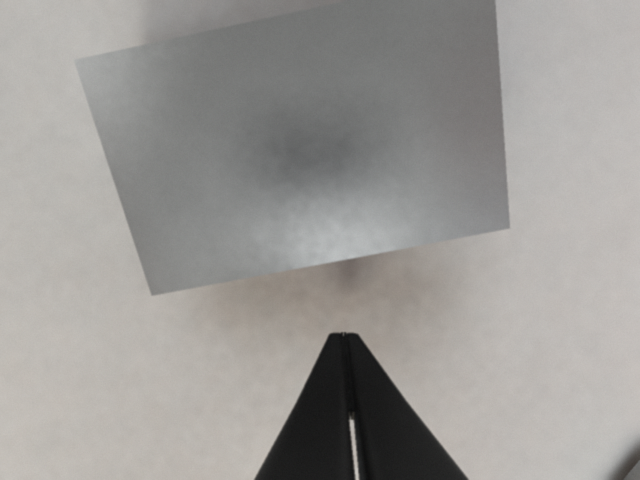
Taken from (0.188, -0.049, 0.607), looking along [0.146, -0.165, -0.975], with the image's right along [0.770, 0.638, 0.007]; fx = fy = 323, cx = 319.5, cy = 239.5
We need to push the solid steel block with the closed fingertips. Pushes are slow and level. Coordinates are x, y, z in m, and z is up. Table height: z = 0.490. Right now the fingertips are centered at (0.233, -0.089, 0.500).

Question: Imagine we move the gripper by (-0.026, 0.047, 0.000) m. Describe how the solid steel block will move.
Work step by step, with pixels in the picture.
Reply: The push goes from (343, 336) to (377, 189).
In the picture, it goes mostly up.
The center of mass is at (306, 152).
The push's line passes right of the center of mass.
Pushing up, right of the center of mass, turns it counterclockwise.
Answer: It slides, and turns counterclockwise by about 15° (seen from above).
